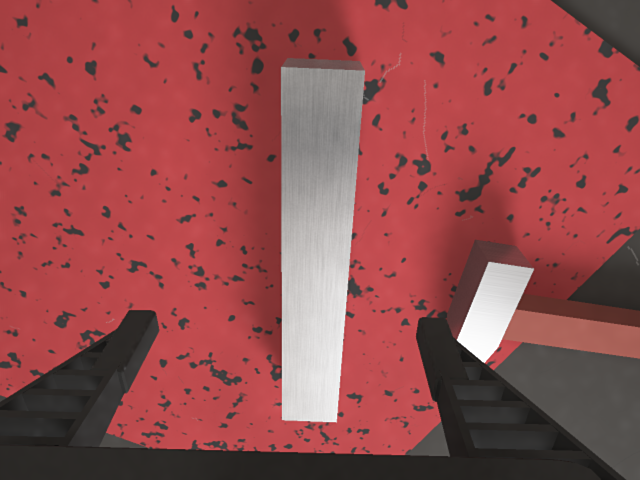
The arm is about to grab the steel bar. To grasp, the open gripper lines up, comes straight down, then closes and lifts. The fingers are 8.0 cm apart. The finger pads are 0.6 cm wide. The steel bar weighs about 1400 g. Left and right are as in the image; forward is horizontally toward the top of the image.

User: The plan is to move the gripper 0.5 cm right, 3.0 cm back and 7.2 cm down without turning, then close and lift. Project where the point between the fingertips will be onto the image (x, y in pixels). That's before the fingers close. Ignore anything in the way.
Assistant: (311, 277)

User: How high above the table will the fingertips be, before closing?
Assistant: 2.7 cm

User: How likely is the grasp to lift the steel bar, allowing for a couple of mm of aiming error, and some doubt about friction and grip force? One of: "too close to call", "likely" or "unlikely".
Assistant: too close to call

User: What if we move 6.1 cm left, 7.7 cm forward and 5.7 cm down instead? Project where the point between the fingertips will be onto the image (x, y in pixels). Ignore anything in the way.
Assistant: (115, 39)
